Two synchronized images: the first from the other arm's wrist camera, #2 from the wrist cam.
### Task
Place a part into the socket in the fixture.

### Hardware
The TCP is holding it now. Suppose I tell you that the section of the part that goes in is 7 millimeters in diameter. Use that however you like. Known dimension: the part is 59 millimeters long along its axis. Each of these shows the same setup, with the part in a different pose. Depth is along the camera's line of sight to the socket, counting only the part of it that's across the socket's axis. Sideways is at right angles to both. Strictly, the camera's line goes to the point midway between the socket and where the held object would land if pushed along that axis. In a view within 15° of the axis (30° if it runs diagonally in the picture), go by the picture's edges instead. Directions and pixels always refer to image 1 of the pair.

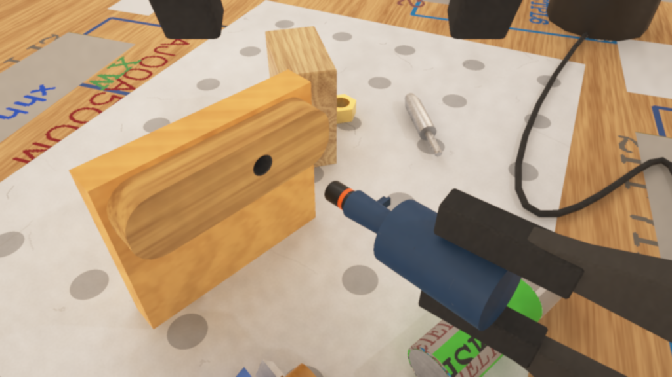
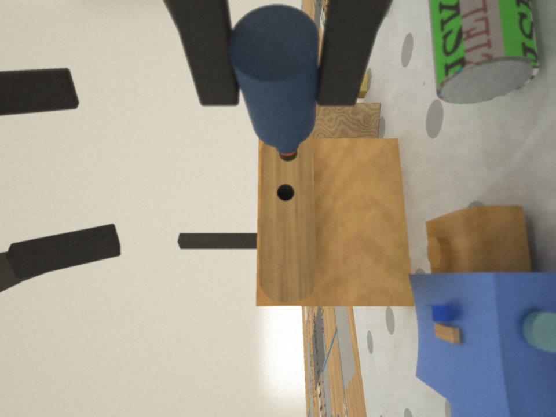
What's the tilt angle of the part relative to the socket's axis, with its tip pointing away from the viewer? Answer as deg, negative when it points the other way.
4.0

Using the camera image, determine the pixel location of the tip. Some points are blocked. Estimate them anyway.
x=332, y=190

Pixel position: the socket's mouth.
x=262, y=165

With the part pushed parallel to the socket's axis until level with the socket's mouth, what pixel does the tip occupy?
x=282, y=155

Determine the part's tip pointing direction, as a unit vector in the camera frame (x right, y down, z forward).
[-0.70, -0.43, 0.58]

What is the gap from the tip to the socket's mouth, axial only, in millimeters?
23.7 mm

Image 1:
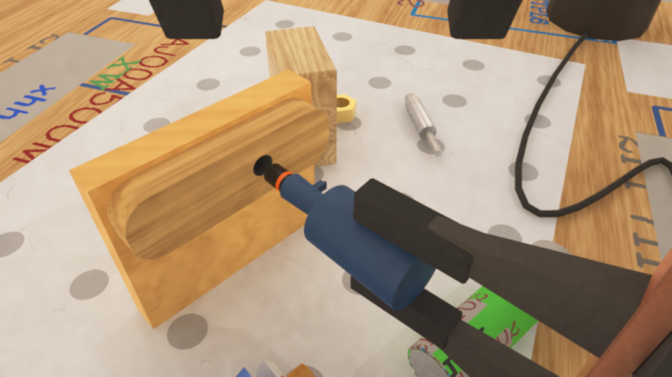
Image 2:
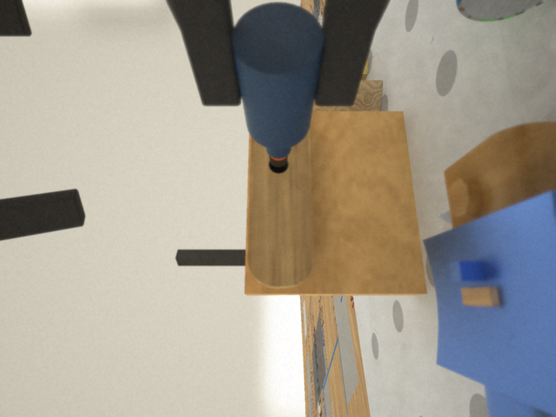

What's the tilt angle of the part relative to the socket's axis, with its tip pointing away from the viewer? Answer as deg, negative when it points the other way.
0.2

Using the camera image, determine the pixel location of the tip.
x=272, y=172

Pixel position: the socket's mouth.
x=262, y=165

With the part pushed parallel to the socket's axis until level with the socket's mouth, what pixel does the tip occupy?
x=262, y=165

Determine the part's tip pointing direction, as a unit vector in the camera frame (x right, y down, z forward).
[-0.70, -0.48, 0.52]

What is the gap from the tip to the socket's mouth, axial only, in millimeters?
4.7 mm

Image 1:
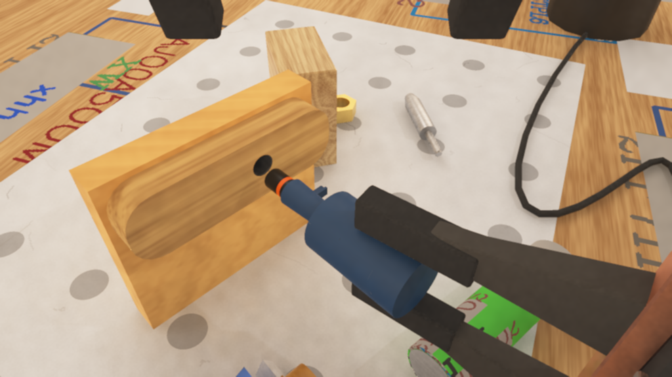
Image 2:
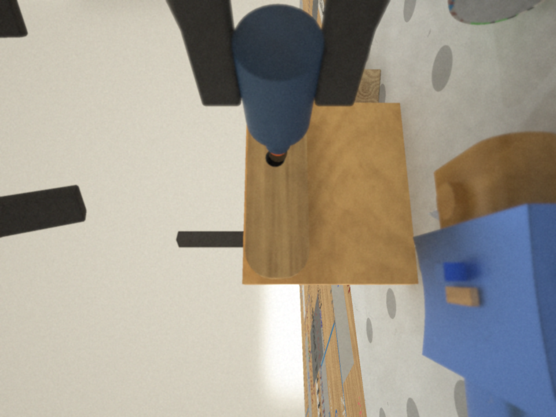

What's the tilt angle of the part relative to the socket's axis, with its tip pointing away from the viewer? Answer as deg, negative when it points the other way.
0.0

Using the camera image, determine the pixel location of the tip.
x=272, y=177

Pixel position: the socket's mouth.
x=262, y=165

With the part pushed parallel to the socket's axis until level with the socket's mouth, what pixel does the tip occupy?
x=261, y=169

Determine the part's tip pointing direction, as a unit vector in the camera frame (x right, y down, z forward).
[-0.70, -0.49, 0.52]

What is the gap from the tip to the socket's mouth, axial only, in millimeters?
5.8 mm

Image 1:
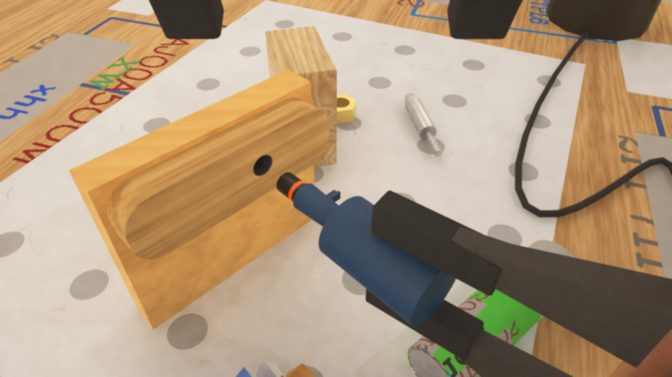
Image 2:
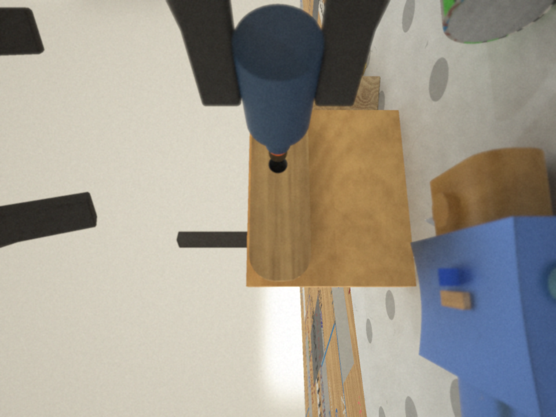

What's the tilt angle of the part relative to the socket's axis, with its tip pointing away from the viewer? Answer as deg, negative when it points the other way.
0.0

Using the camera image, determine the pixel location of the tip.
x=284, y=181

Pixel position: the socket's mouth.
x=262, y=165

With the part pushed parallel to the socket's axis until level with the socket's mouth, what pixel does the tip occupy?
x=263, y=165

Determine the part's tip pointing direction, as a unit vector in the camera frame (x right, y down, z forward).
[-0.70, -0.49, 0.52]

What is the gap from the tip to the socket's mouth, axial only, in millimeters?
10.8 mm
